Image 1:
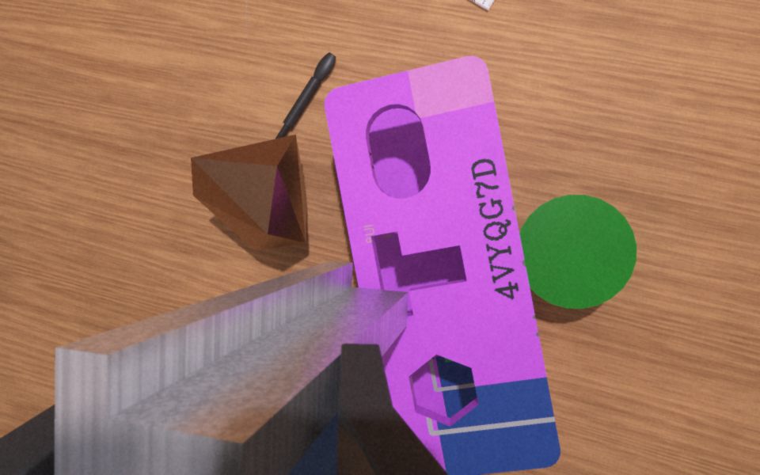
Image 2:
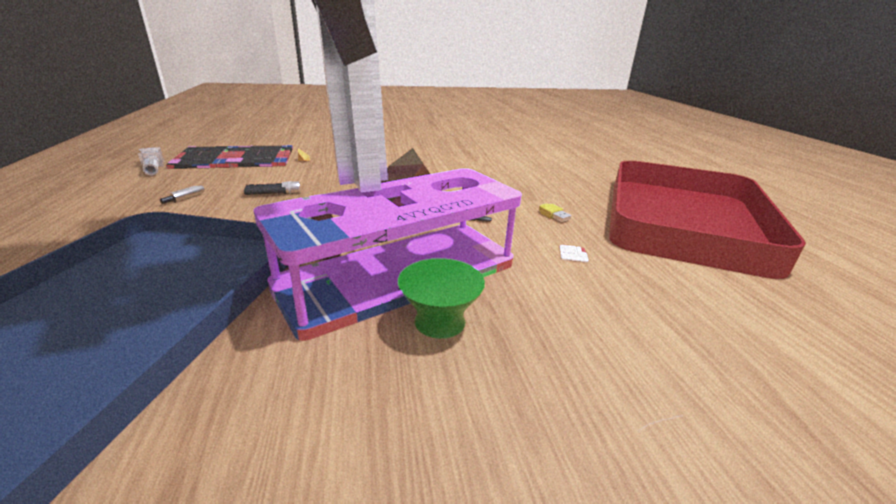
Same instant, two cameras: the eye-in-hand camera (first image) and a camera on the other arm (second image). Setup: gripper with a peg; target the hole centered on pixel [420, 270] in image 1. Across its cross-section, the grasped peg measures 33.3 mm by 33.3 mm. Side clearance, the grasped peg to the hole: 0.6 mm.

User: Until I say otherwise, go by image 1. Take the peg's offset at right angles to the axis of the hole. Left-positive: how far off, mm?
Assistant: 21 mm
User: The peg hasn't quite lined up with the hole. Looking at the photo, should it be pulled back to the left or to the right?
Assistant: It should be pulled back to the right.
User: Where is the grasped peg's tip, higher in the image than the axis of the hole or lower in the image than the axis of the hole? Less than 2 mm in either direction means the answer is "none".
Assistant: Lower
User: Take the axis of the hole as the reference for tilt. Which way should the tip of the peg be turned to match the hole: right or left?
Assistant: Left
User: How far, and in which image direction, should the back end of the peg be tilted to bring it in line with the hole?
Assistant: 5° to the right
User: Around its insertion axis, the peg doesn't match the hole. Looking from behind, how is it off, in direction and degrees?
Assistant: Clockwise by 14°
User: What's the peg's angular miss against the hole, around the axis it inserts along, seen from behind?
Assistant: 14 degrees clockwise
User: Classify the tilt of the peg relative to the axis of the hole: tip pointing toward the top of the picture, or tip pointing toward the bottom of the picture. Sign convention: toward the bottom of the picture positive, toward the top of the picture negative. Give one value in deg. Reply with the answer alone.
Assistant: -1
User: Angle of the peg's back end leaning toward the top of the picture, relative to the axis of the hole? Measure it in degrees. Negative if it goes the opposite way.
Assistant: -1
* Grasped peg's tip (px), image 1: [367, 304]
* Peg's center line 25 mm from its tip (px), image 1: [348, 318]
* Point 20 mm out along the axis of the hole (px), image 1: [416, 277]
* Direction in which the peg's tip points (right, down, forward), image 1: [0.25, -0.04, 0.97]
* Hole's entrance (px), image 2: [395, 196]
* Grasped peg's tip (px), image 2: [366, 184]
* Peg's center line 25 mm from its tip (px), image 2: [362, 147]
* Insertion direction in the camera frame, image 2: [-0.04, 0.87, 0.49]
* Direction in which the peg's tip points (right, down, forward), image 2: [0.01, 0.91, 0.42]
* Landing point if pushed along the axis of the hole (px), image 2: [366, 187]
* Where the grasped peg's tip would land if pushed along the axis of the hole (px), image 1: [367, 303]
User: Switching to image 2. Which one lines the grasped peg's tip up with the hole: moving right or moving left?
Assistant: Right
